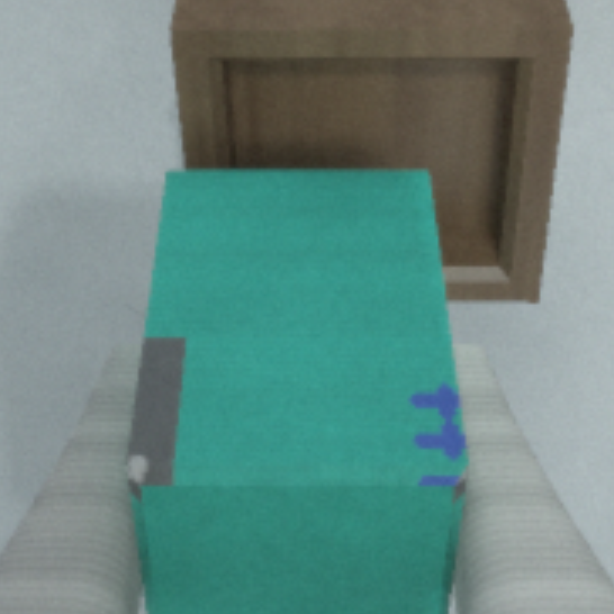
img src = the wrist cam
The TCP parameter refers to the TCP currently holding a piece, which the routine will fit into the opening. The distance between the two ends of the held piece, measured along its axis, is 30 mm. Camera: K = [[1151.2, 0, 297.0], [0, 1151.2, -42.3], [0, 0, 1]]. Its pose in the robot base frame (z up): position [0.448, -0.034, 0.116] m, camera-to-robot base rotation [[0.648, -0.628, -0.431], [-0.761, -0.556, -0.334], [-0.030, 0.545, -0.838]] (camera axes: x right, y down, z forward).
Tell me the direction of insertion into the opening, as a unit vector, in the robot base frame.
[0.00, 0.00, -1.00]

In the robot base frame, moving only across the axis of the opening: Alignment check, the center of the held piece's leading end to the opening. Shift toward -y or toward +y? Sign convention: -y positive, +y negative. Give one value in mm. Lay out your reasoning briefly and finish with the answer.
Move to the right ≈ 6.5 mm, along [0.66, -0.75, 0.00]
Move away from the viewer ≈ -8.1 mm, along [-0.75, -0.66, 0.00]
y: 6.5 × -0.75 + -8.1 × -0.66 = 0.5 mm
So: -0.5

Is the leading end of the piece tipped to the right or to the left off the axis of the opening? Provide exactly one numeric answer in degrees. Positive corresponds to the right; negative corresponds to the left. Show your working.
Leading end at [297, 254]
20 mm back along its center line: [297, 449]
If it were straight, that would be at [289, 449]
The difference has a component of 7.7 px to the right
At about 12.83 px/mm, that's 7.7 / 12.83 = 0.6 mm
Its back end leans asin(0.6 / 20) = 2° that way, so its leading end points to the left
So: -2

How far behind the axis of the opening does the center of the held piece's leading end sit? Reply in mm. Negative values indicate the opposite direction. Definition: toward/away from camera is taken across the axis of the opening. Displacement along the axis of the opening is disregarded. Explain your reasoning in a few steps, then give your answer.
Leading end at [297, 254], opening at [369, 177]
Gap along the axis ≈ 1.8 mm
Pushed straight in, it lands at [298, 240]
Its miss has a component of 63.5 px away from the viewer
Scale that way ≈ 7.84 px/mm
Offset = 63.5 / 7.84 = 8.1 mm
So: 8.1

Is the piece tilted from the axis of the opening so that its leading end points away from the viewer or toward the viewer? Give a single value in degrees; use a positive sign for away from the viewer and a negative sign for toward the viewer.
0

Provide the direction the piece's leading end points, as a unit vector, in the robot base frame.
[-0.02, 0.02, -1.00]

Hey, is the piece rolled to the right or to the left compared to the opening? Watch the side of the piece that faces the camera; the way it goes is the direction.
Right

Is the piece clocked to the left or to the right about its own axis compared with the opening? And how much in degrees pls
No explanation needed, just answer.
2° right

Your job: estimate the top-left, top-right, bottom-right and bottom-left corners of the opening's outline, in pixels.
[220, 67], [520, 66], [500, 274], [237, 273]

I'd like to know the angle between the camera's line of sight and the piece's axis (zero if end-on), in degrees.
47

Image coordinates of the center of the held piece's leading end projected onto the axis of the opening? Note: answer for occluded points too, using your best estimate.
[369, 191]
